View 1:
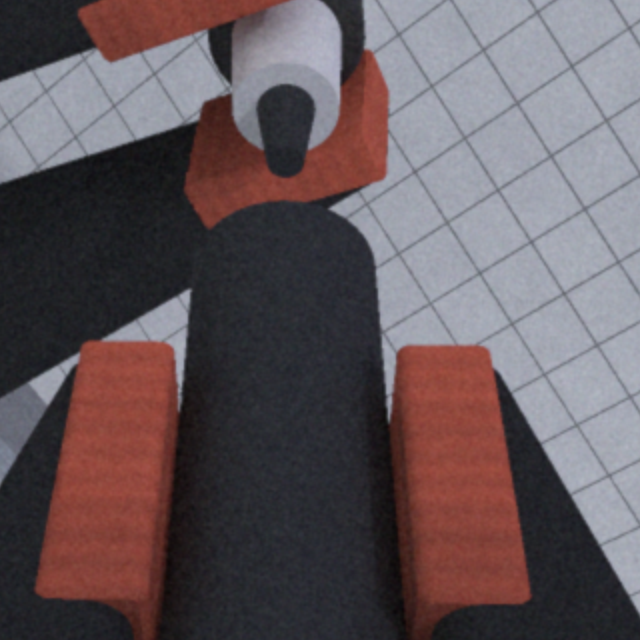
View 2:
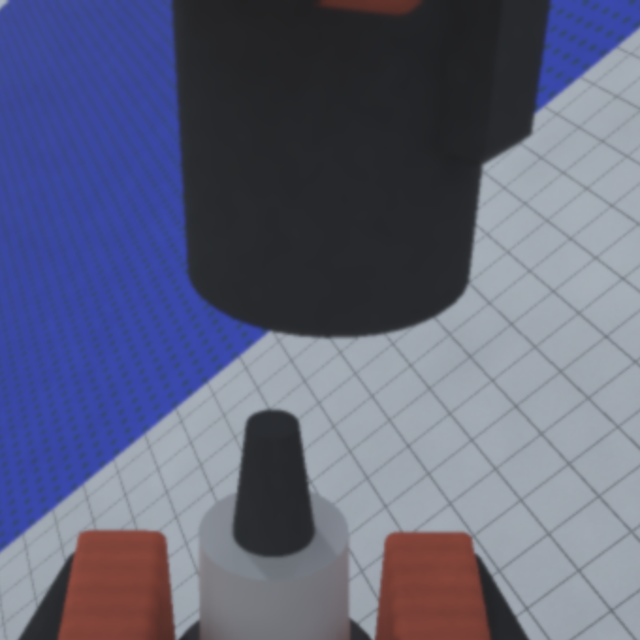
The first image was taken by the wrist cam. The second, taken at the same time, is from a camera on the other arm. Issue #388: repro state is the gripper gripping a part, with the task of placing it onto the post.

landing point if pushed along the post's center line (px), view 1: [285, 193]
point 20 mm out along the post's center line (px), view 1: [284, 302]
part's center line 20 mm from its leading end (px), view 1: [283, 438]
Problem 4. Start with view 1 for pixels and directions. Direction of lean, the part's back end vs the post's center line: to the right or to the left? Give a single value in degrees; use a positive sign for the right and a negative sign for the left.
0
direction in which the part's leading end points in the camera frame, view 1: [0.00, -0.69, 0.72]
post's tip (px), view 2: [272, 423]
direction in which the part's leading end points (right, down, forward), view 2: [-0.01, 0.77, 0.64]
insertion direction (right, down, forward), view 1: [0.01, -0.69, 0.72]
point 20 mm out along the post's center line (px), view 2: [269, 118]
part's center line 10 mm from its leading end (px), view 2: [333, 96]
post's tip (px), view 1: [285, 162]
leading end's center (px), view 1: [284, 271]
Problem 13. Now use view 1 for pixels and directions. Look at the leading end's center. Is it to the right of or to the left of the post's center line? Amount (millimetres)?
0.0 mm
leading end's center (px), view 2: [328, 271]
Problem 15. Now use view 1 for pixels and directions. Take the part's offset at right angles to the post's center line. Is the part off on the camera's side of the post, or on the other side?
the other side
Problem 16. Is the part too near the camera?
No
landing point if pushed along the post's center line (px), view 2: [324, 436]
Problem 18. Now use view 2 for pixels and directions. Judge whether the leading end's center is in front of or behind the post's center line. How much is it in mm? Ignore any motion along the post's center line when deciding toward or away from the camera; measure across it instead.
1.4 mm in front
